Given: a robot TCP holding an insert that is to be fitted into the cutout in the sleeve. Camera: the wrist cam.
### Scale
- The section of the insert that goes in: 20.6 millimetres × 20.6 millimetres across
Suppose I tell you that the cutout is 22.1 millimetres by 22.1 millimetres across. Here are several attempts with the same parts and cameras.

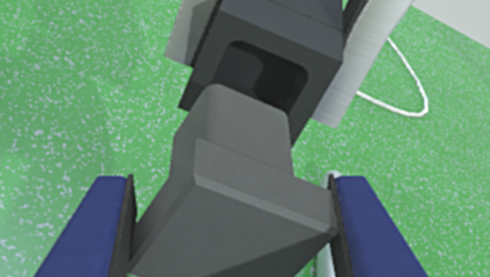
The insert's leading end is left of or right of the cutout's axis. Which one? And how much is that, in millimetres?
left, 3.7 mm
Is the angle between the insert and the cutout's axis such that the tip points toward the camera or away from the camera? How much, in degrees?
toward, 2.1°
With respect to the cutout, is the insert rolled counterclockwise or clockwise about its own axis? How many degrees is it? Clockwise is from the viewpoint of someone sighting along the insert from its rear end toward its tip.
clockwise, 7.8°
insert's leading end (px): [229, 129]
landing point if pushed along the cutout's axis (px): [242, 80]

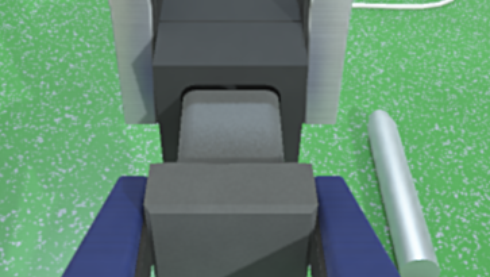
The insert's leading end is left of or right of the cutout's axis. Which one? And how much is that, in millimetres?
right, 0.1 mm
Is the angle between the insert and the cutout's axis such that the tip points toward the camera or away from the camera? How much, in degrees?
toward, 0.1°
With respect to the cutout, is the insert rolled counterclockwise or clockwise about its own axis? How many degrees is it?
0.0°
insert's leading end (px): [230, 124]
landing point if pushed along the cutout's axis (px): [230, 119]
